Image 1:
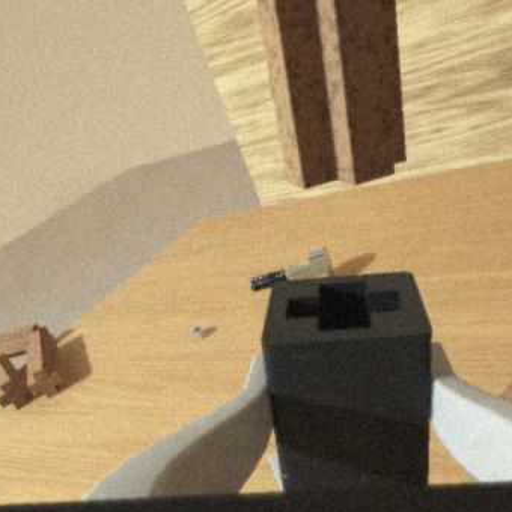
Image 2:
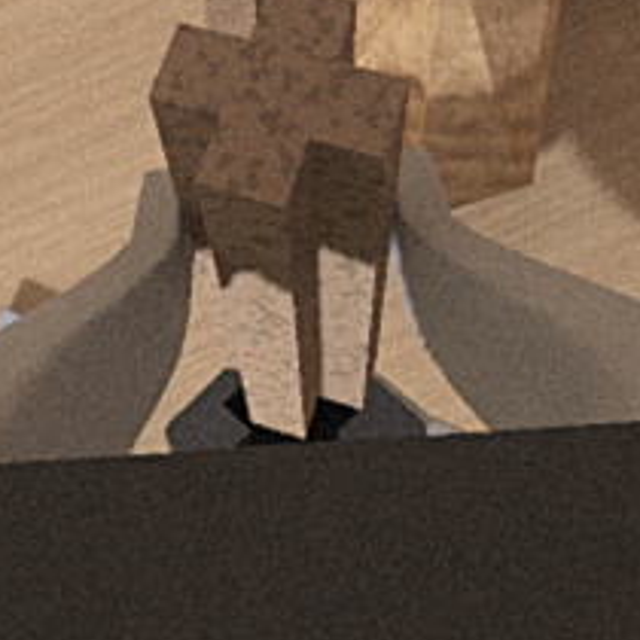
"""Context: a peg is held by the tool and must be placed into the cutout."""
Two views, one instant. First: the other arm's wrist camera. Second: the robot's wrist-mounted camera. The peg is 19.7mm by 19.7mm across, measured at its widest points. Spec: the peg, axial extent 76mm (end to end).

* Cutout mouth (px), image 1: (343, 304)
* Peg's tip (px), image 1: (346, 172)
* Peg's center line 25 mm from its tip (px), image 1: (326, 4)
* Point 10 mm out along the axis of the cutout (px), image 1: (340, 254)
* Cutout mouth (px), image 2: (295, 430)
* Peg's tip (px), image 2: (300, 362)
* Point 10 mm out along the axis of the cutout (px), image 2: (296, 410)
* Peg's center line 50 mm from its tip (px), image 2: (288, 216)
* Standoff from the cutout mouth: 24.2 mm
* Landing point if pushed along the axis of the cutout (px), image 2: (297, 415)
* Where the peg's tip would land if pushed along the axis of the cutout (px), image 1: (353, 300)

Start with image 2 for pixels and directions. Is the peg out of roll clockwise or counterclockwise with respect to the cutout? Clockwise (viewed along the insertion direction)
Counterclockwise

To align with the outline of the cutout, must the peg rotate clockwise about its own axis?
Yes

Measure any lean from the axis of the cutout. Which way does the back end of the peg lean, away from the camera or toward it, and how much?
Toward the camera, 3 degrees.

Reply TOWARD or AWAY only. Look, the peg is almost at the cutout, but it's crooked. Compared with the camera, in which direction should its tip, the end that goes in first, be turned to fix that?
TOWARD

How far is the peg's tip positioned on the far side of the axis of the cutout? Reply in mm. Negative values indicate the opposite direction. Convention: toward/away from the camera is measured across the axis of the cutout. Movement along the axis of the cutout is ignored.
2.5

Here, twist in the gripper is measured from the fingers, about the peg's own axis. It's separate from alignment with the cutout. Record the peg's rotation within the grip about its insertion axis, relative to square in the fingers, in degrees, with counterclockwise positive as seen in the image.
-22°

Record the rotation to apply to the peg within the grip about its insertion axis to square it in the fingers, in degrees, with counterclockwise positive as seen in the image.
+22°

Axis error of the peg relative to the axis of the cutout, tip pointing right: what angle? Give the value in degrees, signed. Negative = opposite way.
2

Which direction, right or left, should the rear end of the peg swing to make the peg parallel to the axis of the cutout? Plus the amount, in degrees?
Right, 2°

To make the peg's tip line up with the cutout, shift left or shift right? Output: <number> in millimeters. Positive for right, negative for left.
-0.2

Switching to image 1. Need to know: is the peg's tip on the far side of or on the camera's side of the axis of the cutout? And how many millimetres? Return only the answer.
Far side, 1.5 mm

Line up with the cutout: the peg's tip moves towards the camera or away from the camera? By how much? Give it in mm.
Towards, 1.5 mm

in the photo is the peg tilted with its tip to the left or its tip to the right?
right

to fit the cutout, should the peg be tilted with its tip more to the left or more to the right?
left
